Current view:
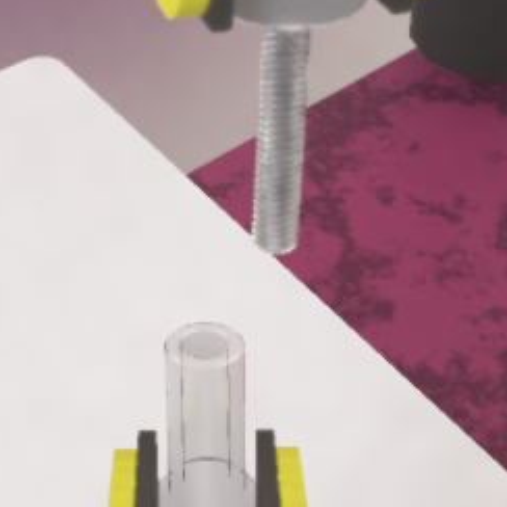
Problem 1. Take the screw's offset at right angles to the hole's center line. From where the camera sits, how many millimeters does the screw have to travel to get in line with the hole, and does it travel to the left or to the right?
8 mm, to the left
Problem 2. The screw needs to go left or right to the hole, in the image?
Left
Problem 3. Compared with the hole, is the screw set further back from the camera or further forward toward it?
Further forward
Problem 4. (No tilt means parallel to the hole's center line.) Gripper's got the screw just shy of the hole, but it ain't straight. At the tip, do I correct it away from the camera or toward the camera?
Toward
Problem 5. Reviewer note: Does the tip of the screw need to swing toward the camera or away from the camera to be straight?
The tip needs to swing 6° toward the camera.
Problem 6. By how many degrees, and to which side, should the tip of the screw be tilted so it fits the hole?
3° to the right
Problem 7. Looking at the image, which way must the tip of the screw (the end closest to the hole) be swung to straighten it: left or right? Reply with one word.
right
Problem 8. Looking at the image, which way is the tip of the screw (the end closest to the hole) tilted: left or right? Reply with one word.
left
